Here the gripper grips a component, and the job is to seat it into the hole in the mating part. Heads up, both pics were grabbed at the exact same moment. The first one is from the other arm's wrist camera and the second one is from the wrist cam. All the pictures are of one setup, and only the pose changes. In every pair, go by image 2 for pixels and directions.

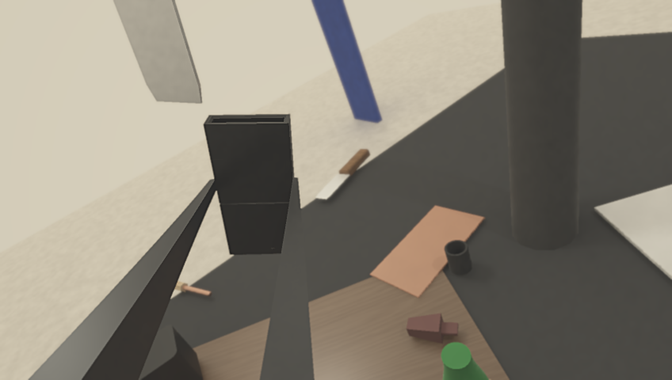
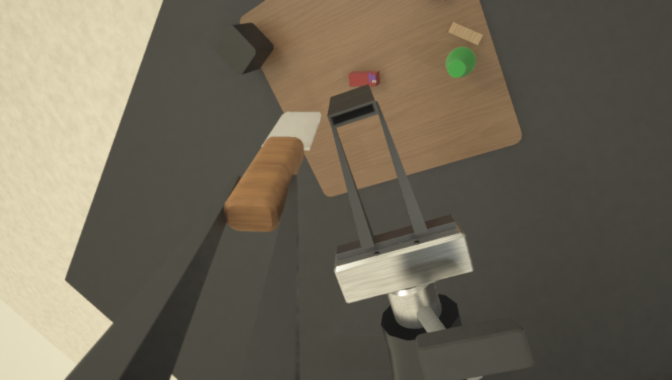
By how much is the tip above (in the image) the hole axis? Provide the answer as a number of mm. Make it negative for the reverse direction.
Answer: 2.1
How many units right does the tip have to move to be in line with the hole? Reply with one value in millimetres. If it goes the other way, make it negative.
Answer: 34.0
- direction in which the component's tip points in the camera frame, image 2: [0.08, -0.48, 0.87]

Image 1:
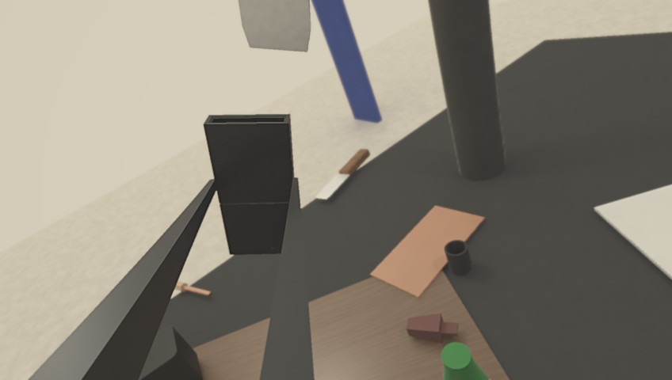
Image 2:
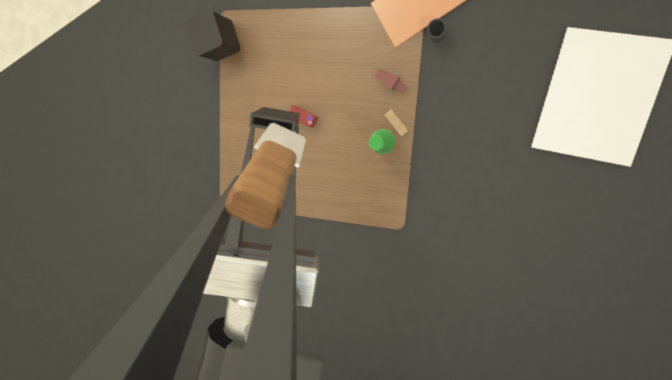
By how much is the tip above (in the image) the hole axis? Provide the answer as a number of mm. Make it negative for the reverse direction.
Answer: -1.5
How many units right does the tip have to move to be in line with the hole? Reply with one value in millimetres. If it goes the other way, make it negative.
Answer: -14.6
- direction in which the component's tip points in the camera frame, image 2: [-0.01, -0.37, 0.93]

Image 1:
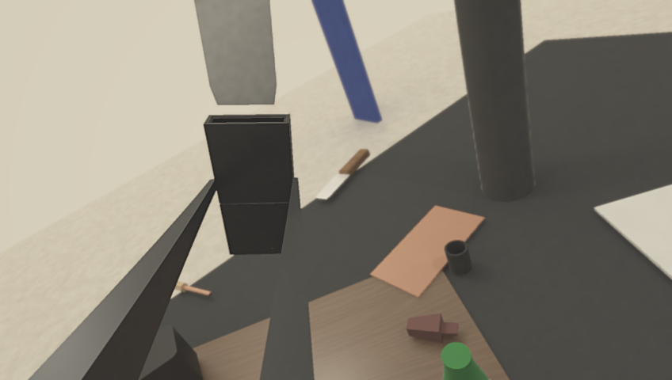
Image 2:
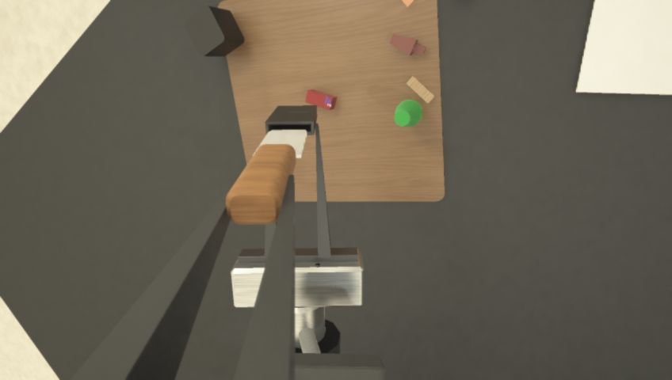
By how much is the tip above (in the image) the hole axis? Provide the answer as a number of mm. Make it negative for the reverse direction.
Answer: 0.0
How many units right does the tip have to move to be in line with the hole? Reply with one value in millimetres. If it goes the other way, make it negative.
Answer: 0.0
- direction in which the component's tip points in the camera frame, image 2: [-0.01, -0.37, 0.93]
